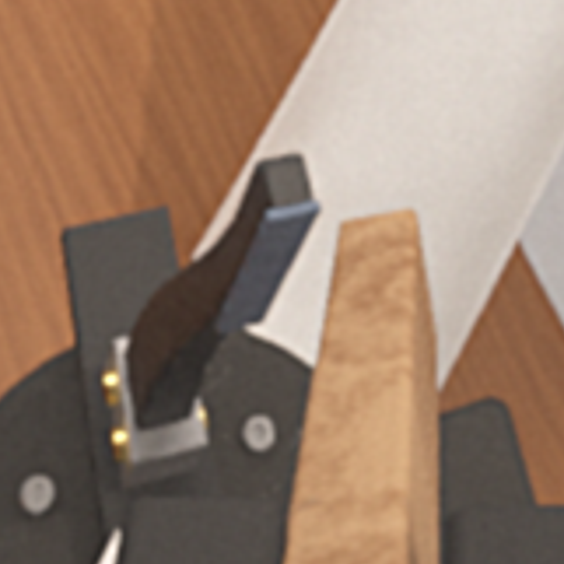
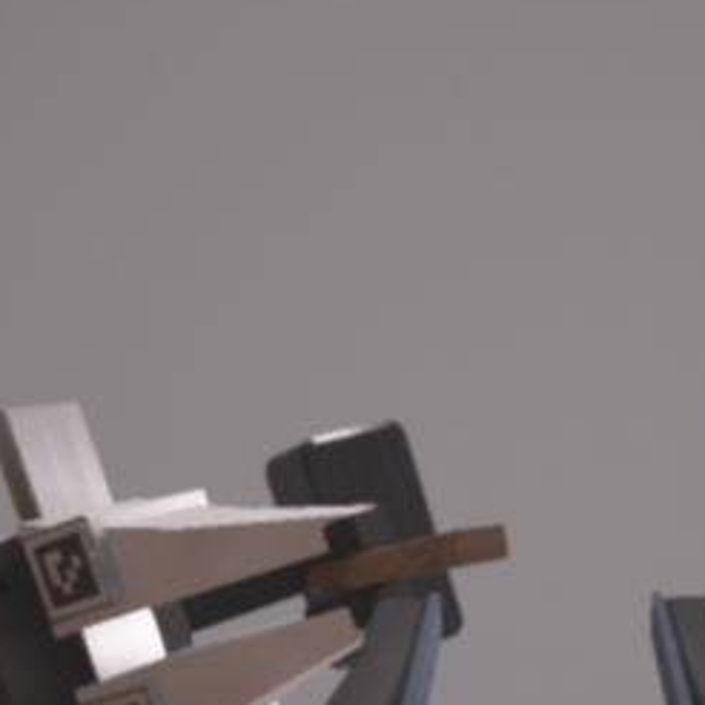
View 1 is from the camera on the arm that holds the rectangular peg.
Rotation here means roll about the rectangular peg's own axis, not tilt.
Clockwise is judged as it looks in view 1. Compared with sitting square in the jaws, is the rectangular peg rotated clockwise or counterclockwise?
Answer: counterclockwise

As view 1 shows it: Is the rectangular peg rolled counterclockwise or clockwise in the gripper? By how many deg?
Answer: 11° counterclockwise

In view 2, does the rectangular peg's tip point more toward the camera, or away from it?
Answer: toward
